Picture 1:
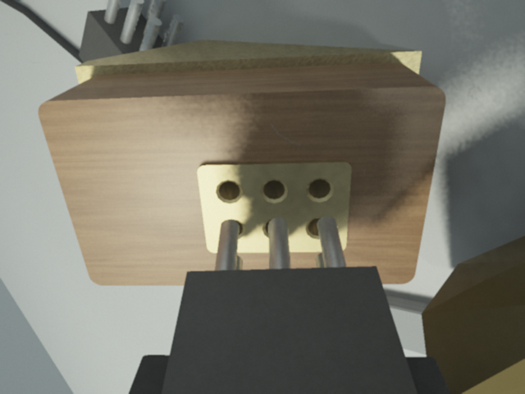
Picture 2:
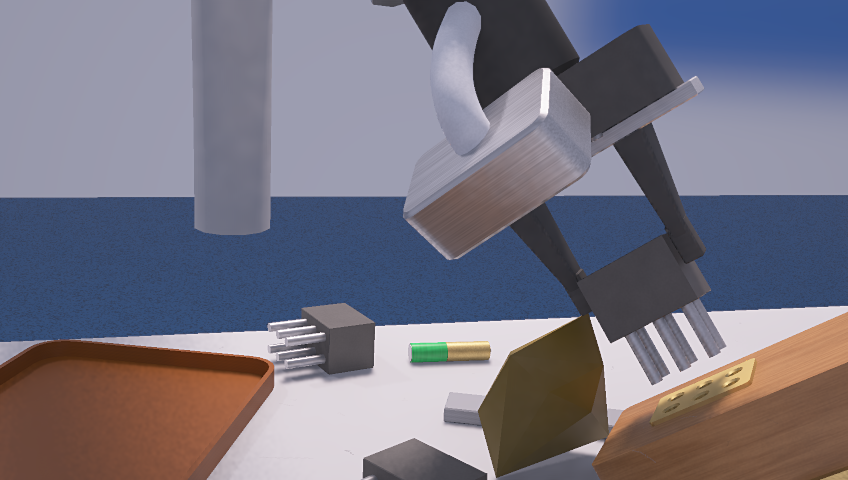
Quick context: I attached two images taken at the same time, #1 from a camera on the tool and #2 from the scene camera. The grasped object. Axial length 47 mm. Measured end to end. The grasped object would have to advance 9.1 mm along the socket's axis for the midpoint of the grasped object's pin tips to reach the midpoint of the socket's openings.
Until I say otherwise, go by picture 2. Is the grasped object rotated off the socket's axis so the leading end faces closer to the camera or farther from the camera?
Closer
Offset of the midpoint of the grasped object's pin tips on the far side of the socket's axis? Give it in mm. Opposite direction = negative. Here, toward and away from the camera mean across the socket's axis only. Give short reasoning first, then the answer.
Picture 2: leading end at (689, 365), socket at (702, 390)
Picture 1: leading end at (278, 243), socket at (274, 210)
Let g be the gap along the axis, d the offset away from picture 2's camera, and s the offset to the right in picture 2
s ≈ 0.3 mm
In picture 2 it looks 9.9 mm out along the axis: 0.97 g + 0.24 d = 9.9
In picture 1 it looks 8.3 mm out along the axis: 0.51 g + 0.82 d + 0.27 s = 8.3
Solving: g = 9.1 mm, d = 4.3 mm
Answer: 4.3
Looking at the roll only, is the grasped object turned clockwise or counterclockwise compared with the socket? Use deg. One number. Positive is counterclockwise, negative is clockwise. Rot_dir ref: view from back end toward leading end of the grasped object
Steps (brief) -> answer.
Across its leading end, its midline runs from (657, 381) to (722, 350)
Matched to the socket, that would run from (657, 381) to (722, 350)
So it's rolled about 0°
Answer: 0
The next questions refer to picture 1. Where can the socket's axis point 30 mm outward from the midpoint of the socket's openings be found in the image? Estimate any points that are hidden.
(273, 284)
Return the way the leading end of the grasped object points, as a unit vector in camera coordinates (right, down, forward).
[0.02, -0.58, 0.81]
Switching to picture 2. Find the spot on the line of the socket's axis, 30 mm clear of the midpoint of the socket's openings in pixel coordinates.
(661, 319)
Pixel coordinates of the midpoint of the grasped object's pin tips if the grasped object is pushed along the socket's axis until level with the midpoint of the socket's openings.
(701, 387)
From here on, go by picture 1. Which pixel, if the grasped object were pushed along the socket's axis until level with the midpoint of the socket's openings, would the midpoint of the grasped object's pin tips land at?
(278, 223)
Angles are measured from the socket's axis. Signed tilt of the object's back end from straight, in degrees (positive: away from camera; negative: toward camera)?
+7°
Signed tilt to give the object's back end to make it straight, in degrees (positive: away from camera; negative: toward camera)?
-7°
